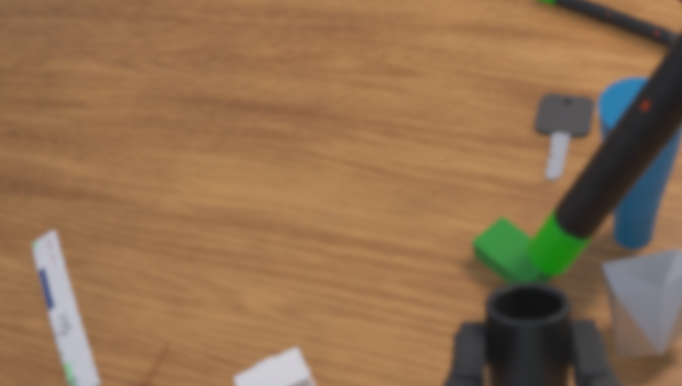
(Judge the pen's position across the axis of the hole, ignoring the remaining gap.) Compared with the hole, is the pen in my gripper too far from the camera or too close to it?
It's too far from the camera.
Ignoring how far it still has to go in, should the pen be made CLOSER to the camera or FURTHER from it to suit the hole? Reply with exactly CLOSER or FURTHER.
CLOSER
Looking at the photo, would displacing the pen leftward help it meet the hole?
Yes
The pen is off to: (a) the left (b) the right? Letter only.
b
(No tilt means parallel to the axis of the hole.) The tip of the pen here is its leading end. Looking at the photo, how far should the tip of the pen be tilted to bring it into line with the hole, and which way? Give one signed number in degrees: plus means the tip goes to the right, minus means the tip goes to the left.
25°
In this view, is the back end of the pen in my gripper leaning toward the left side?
No
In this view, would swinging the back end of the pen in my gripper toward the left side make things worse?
No
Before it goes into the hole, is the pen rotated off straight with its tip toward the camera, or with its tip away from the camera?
It's rotated with its tip away from the camera.
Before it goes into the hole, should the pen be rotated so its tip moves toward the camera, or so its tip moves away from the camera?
It should be rotated so its tip moves toward the camera.
